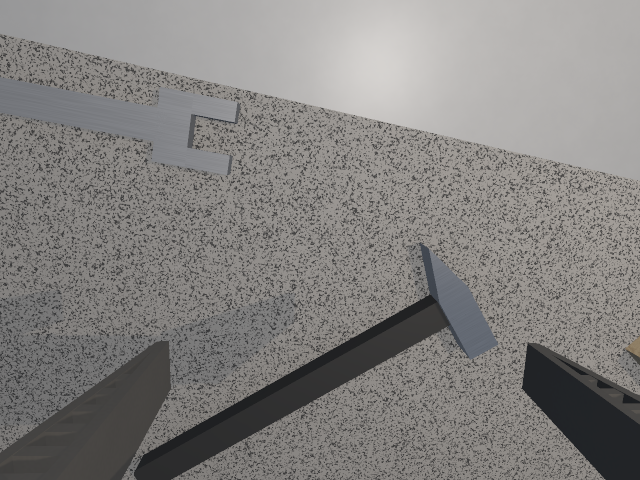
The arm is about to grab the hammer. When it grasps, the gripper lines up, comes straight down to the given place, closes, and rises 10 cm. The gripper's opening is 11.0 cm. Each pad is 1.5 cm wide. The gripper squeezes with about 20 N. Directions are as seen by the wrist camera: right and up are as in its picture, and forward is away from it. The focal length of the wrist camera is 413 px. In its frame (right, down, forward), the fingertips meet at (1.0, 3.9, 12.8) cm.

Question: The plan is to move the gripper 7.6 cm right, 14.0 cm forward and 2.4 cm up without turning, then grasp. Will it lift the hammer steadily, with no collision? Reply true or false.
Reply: true

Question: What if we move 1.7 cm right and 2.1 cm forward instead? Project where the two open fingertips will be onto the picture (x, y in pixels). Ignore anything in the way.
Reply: (240, 347) and (543, 348)

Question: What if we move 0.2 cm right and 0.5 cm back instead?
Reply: (171, 371) and (540, 371)
